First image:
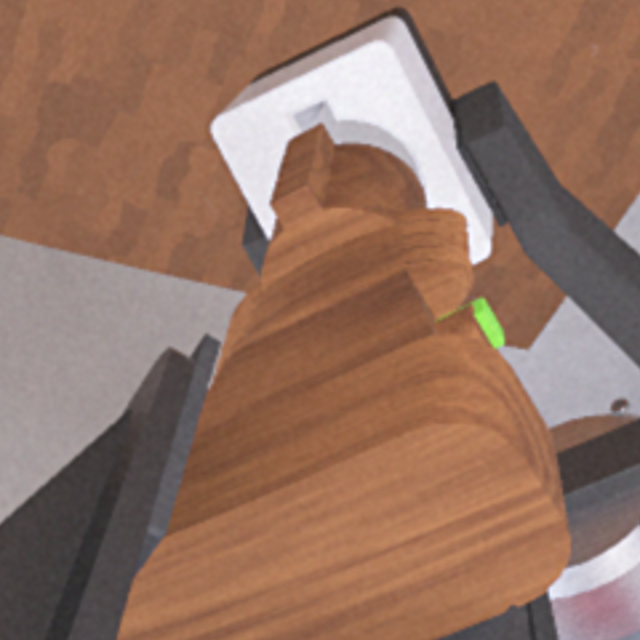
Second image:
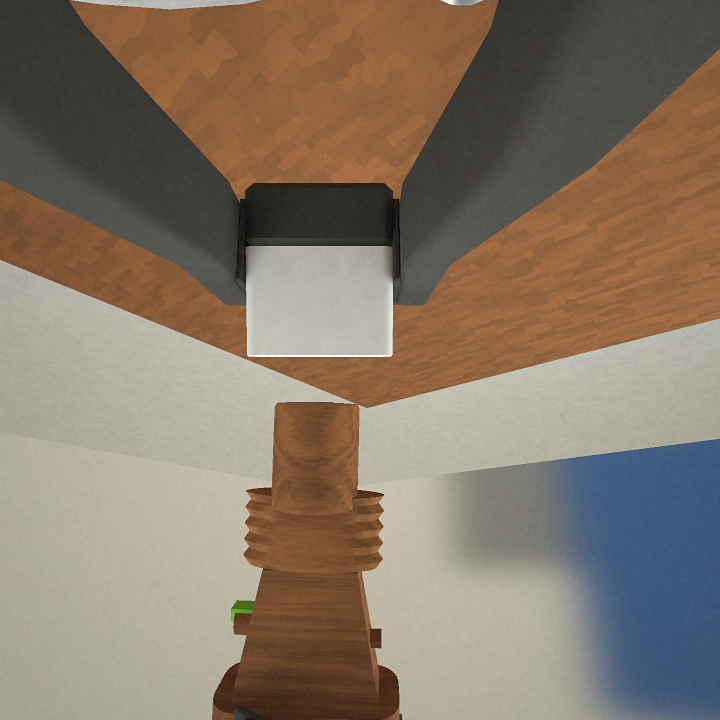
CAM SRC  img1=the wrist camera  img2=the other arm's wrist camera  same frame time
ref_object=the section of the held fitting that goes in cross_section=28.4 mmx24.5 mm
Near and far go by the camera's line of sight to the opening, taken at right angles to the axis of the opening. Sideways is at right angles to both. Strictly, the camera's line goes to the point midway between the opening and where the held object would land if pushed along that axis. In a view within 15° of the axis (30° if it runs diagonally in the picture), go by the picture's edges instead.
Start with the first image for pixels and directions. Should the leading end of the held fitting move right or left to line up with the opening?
left
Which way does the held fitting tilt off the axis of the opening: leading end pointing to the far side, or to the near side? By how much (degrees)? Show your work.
If it were straight, the held fitting would be seen about 19° from end-on
It's seen about 23° from end-on
Its back end leans 23 - 19 = 4° to the far side, so its leading end points to the near side
Final answer: near side, 4°
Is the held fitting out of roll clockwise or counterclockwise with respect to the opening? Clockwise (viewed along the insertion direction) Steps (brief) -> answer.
Across its leading end, its midline runs from (294, 239) to (415, 178)
Matched to the opening, that would run from (293, 238) to (416, 180)
So it's rolled about 2° counterclockwise
Final answer: counterclockwise
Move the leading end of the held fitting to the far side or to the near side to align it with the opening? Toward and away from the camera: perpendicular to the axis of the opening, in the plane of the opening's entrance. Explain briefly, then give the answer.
The first image: leading end at (354, 209), opening at (350, 189)
The second image: leading end at (317, 403), opening at (326, 353)
Let g be the gap along the axis, d the offset away from the first image's camera, and s the offset to the right in the first image
s ≈ 1.9 mm
In the first image it looks 2.8 mm out along the axis: 0.32 g + 0.95 d - 0.01 s = 2.8
In the second image it looks 14.6 mm out along the axis: 1.0 g + 0.03 d + 0.03 s = 14.6
Solving: g = 14.6 mm, d = -2.0 mm
Final answer: far side
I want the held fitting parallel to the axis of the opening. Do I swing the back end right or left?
left
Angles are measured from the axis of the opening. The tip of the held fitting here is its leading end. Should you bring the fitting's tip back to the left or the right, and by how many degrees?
The right, 6°
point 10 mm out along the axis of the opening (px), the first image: (343, 206)
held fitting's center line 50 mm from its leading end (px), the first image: (336, 359)
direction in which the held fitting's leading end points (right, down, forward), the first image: [-0.01, -0.29, 0.96]
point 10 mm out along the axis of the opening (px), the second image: (326, 387)
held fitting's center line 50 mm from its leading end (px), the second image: (312, 580)
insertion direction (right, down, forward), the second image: [0.00, -1.00, -0.05]
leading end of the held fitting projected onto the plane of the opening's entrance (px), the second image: (317, 353)
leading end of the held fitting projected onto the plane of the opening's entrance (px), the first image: (364, 184)
